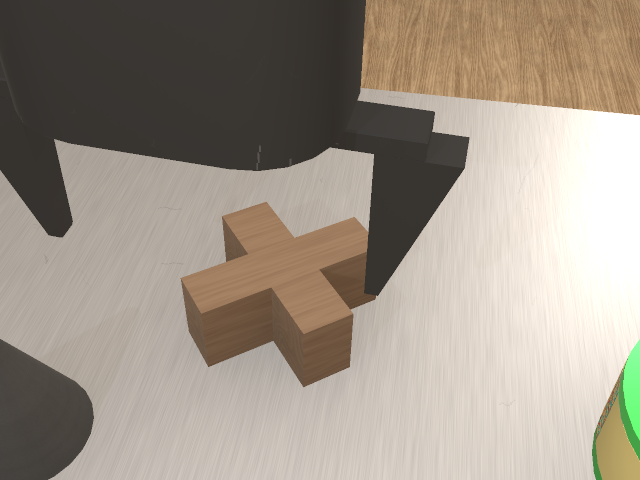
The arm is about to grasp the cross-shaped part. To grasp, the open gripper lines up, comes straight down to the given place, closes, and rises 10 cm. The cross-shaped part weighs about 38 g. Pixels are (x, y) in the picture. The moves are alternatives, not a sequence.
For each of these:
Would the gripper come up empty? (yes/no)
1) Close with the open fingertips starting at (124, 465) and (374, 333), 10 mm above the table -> yes
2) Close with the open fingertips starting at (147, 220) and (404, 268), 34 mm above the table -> yes
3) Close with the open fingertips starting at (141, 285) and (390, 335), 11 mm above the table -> no
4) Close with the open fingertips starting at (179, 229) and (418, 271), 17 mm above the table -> no
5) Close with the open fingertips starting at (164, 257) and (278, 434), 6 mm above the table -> no
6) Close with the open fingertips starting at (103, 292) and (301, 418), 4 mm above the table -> yes
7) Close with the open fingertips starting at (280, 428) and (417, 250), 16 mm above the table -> yes
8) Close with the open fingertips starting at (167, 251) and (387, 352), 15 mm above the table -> no
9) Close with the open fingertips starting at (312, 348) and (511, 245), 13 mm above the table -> yes
